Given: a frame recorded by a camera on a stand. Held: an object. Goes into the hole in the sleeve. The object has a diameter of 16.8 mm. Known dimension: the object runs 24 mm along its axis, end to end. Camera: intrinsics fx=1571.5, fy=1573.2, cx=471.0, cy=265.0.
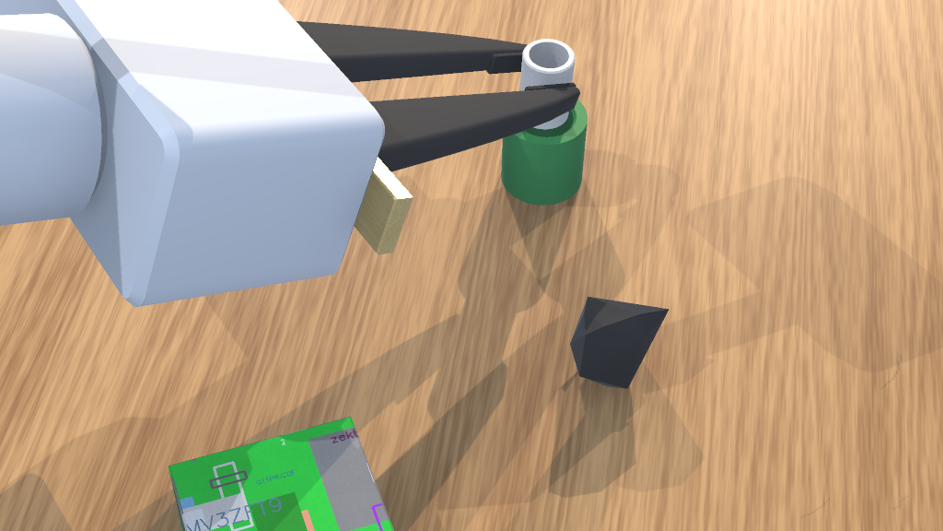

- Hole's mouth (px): x=545, y=115
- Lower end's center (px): x=543, y=111
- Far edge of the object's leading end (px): x=544, y=94
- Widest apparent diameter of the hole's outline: 56 px
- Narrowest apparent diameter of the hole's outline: 38 px
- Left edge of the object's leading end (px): x=517, y=109
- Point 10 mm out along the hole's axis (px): x=547, y=93
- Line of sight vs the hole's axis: 48.0 degrees
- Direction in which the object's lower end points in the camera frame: [-0.04, 0.66, 0.75]
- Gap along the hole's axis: 2.7 mm
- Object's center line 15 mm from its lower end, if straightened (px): x=545, y=77
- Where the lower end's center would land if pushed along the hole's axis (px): x=542, y=117
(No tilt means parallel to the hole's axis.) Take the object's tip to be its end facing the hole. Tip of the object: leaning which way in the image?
Left
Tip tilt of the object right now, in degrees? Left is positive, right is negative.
+1.6°
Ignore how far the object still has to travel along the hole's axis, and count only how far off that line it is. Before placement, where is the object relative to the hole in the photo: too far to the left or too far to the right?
It's too far to the left.
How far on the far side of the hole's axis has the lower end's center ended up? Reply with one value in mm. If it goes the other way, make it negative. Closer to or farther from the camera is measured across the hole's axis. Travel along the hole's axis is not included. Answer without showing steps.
-1.1
